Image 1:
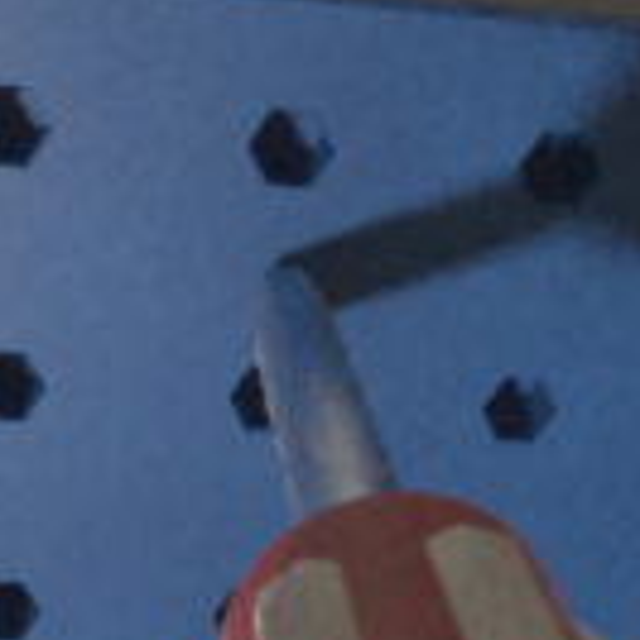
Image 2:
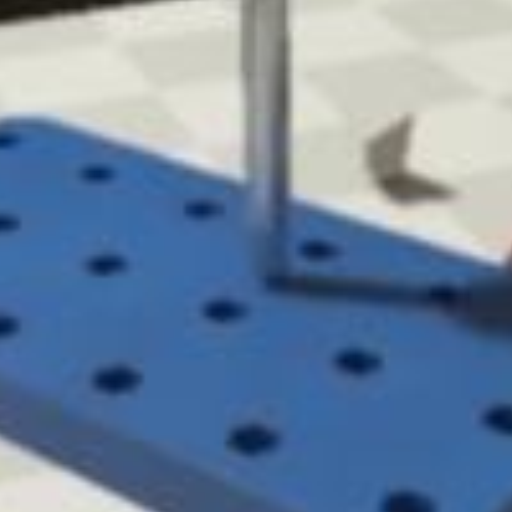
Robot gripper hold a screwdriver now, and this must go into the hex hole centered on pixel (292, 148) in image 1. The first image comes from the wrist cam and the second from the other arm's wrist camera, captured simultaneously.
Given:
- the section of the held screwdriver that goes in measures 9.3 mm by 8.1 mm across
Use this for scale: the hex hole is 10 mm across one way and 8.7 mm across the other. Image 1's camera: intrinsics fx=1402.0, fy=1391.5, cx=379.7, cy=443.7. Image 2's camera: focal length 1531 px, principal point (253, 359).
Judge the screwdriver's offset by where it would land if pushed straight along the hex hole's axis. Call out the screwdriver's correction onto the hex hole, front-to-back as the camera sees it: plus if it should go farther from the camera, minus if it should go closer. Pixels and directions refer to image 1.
-15.8 mm
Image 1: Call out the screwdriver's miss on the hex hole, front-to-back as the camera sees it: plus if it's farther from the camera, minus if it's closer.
+15.8 mm
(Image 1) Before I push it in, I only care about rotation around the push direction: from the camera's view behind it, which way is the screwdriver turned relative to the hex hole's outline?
Counterclockwise
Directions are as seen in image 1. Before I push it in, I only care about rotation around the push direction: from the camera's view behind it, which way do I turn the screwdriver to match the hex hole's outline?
Clockwise
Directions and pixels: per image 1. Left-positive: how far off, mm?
7.0 mm
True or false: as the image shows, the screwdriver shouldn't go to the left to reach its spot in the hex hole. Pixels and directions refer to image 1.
True
